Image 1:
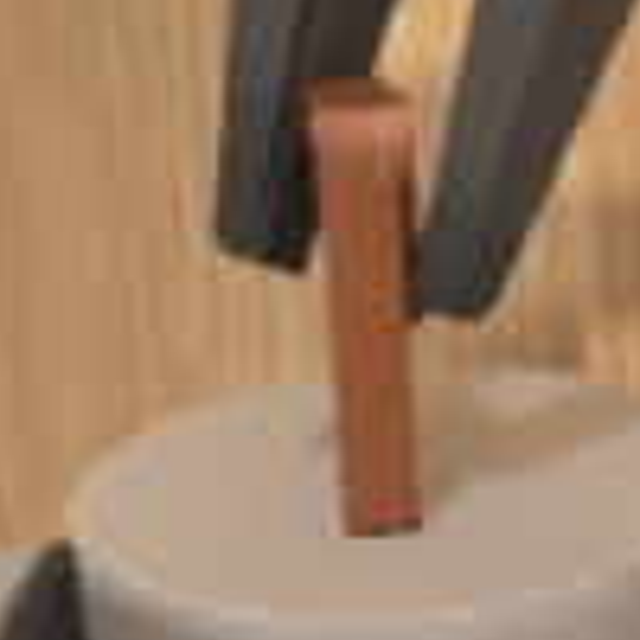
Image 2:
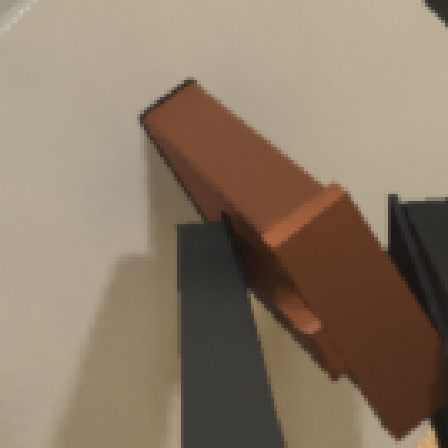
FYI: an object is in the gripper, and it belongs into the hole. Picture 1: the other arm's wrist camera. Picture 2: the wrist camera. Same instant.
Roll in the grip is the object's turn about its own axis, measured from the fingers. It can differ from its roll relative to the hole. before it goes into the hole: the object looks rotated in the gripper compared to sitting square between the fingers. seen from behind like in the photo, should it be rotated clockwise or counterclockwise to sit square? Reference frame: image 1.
clockwise
